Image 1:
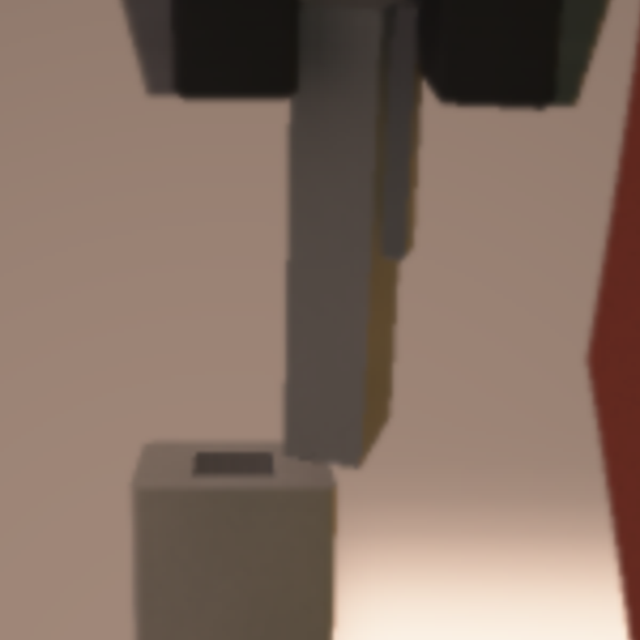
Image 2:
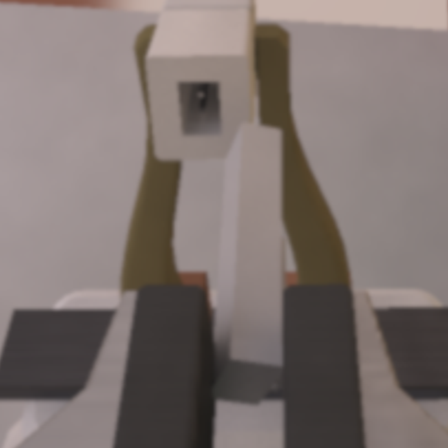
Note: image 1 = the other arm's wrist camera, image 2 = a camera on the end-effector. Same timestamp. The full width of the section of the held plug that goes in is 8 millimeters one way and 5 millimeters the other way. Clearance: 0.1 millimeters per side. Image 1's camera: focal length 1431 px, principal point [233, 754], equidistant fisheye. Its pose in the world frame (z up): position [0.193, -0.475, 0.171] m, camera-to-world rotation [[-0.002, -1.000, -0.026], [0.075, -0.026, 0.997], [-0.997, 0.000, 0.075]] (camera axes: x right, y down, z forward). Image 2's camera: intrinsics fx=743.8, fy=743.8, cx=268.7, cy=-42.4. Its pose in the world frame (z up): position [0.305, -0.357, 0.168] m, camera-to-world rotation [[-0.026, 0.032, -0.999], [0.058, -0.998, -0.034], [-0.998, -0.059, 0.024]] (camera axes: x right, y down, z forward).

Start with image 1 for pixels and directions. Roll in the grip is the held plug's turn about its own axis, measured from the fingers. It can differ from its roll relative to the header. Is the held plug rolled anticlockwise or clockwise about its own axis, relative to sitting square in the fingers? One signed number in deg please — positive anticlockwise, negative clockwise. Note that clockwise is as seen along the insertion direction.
-19
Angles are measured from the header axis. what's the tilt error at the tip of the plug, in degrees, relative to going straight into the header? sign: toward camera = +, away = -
-15°
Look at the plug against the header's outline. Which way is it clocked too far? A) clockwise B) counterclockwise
A
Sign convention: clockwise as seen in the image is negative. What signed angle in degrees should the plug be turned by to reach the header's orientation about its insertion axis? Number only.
19
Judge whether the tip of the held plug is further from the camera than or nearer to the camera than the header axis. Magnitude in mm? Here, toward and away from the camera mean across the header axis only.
Nearer, 3.4 mm
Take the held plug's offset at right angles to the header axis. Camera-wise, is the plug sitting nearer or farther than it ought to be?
nearer
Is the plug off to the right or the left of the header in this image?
The right
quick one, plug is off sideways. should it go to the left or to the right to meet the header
to the left
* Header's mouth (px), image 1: [233, 463]
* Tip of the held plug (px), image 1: [338, 439]
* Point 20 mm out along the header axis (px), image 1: [233, 165]
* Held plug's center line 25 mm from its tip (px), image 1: [351, 56]
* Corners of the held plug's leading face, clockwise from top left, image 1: [317, 409], [390, 420], [360, 471], [283, 459]
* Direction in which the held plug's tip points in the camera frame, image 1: [0.00, 0.78, 0.62]
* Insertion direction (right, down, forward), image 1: [0.00, 0.92, 0.39]
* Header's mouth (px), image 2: [200, 109]
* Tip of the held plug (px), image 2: [252, 143]
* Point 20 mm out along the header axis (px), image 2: [180, 220]
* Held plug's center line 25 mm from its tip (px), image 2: [246, 345]
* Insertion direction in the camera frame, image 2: [0.02, -0.39, 0.92]
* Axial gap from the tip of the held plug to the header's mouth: 2.3 mm
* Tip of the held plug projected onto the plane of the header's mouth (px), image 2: [253, 132]
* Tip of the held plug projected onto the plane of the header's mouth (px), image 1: [337, 474]
